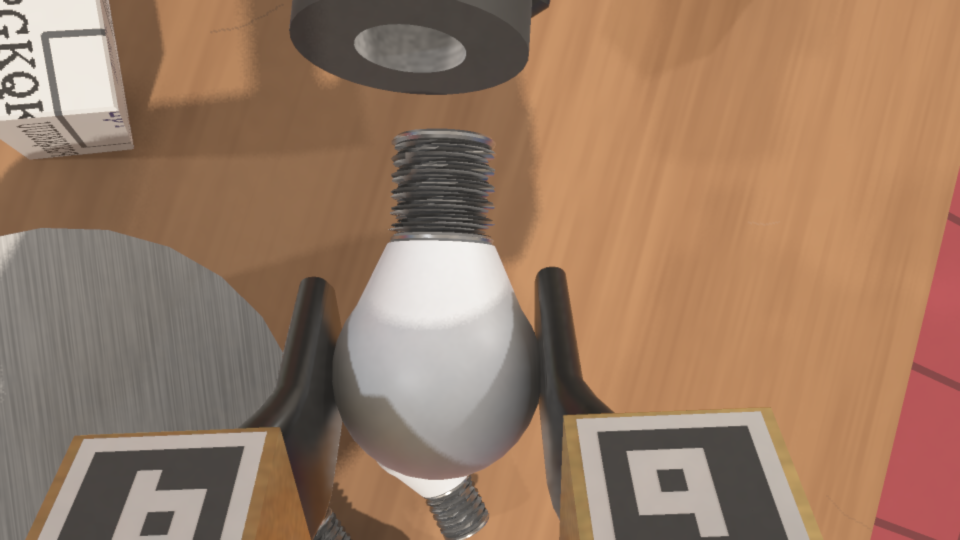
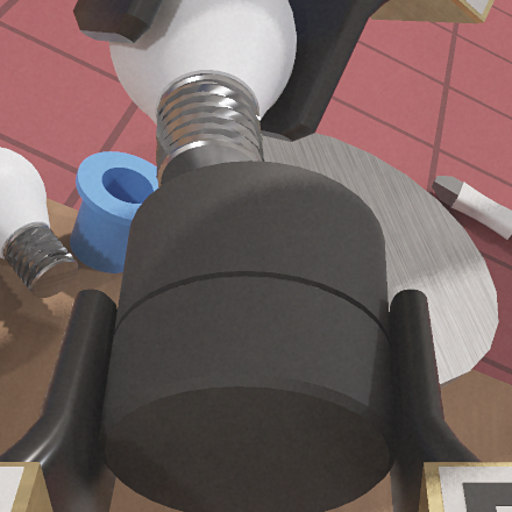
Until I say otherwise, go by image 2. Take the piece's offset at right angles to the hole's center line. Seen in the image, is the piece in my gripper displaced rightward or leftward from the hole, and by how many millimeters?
Leftward, 5 mm
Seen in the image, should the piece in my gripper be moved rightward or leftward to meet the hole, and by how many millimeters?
Rightward, 5 mm
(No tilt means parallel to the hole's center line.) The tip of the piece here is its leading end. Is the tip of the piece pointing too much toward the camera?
Yes
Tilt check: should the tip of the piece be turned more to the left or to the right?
left
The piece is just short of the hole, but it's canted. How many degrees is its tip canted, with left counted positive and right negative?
-5.7°
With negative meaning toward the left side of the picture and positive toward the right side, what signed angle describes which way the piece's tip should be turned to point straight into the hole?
-5.7°
